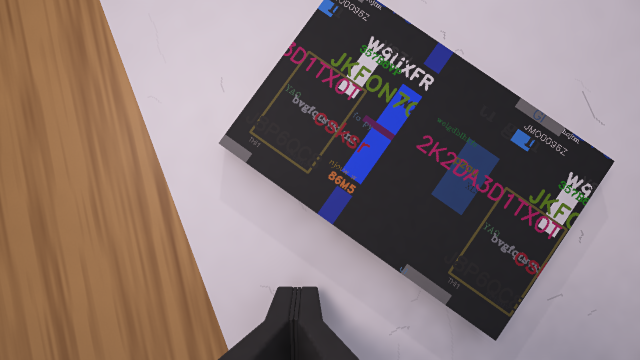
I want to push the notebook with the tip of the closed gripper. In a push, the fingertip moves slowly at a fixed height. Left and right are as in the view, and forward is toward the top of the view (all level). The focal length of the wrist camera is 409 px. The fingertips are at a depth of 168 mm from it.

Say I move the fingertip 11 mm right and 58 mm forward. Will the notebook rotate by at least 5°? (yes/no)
yes

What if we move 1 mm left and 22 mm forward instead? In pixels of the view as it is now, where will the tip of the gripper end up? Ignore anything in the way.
(296, 256)
